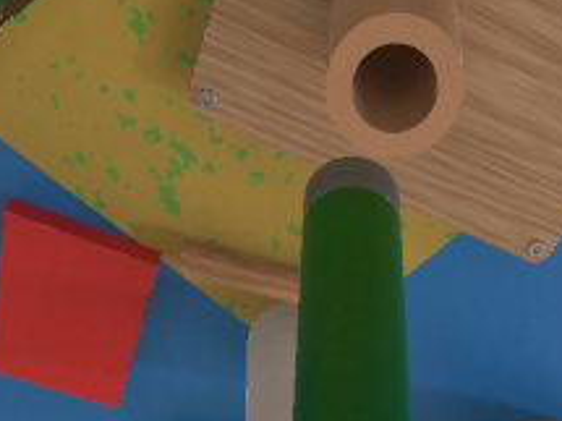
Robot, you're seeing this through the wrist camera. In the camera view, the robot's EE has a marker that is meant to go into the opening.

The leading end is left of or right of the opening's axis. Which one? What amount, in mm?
8.7 mm left
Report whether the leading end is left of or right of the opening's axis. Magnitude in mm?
8.7 mm left
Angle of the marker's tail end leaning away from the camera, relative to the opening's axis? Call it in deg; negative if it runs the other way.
2
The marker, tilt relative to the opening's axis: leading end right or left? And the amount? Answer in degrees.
1° left
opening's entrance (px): (394, 89)
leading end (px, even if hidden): (351, 199)
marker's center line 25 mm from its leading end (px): (351, 281)
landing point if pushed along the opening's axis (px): (356, 90)
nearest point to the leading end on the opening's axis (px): (395, 198)
